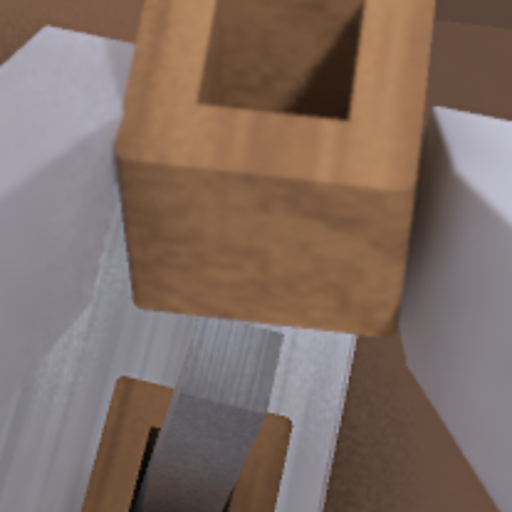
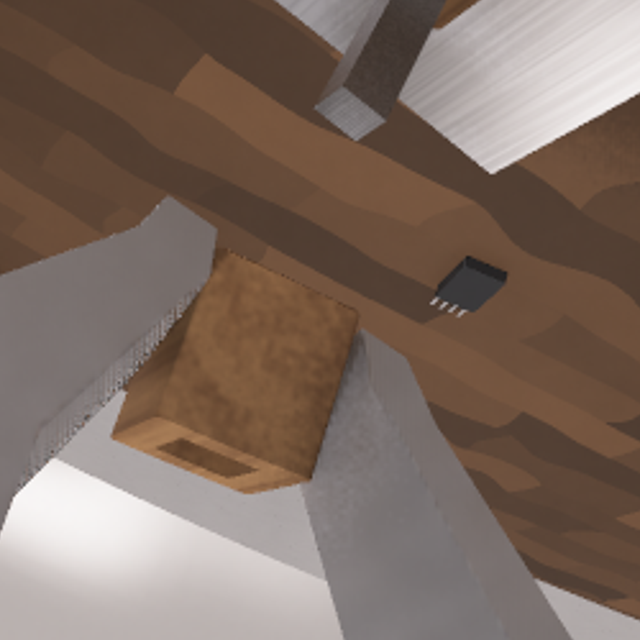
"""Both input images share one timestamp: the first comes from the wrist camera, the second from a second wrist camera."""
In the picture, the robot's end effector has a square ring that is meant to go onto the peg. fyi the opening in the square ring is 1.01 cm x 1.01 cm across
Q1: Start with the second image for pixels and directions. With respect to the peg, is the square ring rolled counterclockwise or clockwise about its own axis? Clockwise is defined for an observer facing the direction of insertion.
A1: counterclockwise
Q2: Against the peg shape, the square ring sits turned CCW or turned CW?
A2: CCW
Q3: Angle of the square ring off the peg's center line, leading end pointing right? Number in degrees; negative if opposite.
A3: -9
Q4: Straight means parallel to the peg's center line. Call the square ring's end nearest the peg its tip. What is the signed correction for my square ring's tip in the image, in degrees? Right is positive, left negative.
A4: 9°
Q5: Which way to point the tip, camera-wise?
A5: Away from the camera.
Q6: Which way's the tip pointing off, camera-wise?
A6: Toward the camera.
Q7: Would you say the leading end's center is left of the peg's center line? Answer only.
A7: no
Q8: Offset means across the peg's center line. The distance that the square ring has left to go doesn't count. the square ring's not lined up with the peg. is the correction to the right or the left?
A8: to the left
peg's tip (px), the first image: (233, 362)
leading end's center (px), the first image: (281, 209)
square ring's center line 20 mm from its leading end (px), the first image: (282, 63)
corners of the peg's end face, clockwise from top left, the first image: (200, 312), (284, 333), (266, 414), (180, 392)
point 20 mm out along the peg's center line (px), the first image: (269, 271)
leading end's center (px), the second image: (260, 299)
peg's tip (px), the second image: (349, 114)
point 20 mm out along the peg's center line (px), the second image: (291, 221)
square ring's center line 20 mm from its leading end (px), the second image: (210, 447)
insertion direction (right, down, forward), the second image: [0.43, -0.72, 0.54]
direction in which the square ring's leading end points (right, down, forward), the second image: [0.30, -0.82, 0.49]
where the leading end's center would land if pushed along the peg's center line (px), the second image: (357, 116)
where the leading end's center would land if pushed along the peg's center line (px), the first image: (220, 367)
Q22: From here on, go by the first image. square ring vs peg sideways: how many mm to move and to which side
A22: 0.9 mm, right
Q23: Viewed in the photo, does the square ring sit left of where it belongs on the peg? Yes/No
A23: Yes
